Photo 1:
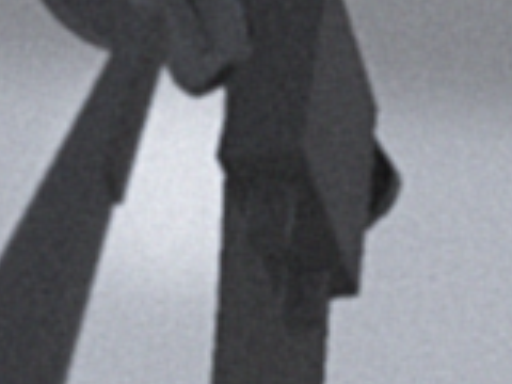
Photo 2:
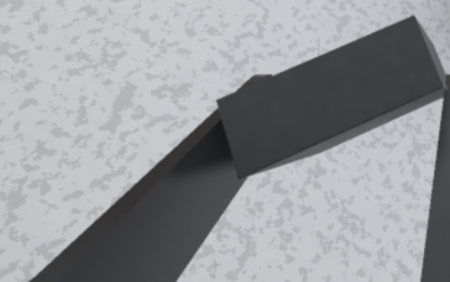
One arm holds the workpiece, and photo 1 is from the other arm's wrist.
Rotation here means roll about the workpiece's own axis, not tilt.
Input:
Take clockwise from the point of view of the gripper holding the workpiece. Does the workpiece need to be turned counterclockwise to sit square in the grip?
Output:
no
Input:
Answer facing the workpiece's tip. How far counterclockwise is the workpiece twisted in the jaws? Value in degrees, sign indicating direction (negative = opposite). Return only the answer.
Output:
-23.7
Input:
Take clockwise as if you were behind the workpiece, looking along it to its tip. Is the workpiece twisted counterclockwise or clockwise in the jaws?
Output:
counterclockwise
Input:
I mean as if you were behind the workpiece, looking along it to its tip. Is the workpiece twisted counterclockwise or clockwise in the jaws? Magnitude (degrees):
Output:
counterclockwise, 23.7°
